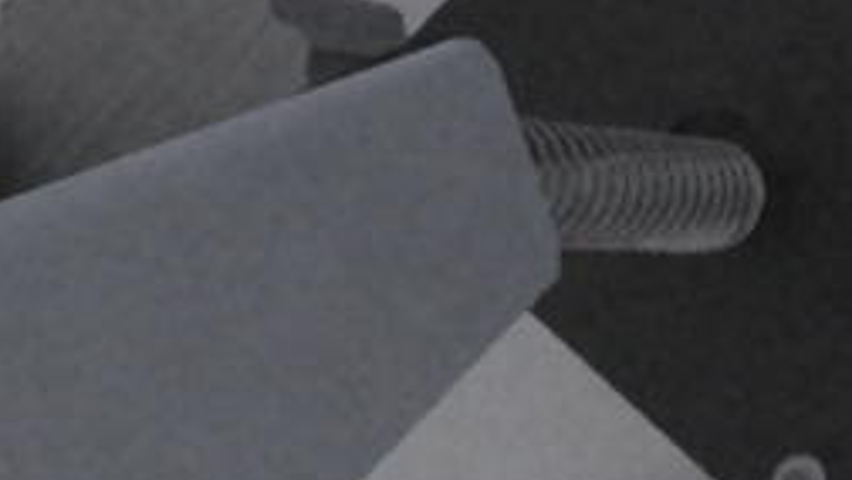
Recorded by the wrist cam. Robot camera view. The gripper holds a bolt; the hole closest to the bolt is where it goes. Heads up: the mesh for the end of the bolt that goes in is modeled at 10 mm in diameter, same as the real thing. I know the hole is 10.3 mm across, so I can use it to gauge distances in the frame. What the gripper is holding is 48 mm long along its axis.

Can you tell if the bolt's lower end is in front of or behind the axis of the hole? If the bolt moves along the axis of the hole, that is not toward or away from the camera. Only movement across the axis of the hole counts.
in front
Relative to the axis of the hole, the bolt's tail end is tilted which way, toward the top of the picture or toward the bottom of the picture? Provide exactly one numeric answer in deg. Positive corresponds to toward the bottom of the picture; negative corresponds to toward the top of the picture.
1
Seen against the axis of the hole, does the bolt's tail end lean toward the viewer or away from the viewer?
away
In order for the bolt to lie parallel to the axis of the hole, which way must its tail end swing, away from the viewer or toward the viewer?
toward
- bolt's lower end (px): (714, 196)
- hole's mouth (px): (711, 165)
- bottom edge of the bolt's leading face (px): (706, 250)
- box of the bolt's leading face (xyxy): [663, 142, 766, 250]
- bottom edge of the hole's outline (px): (702, 223)
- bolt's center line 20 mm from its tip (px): (531, 182)
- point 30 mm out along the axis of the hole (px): (446, 131)
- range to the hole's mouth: 15.2 cm
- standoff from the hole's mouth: 1.4 mm
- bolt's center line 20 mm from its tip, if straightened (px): (552, 180)
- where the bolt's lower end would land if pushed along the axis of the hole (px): (724, 197)
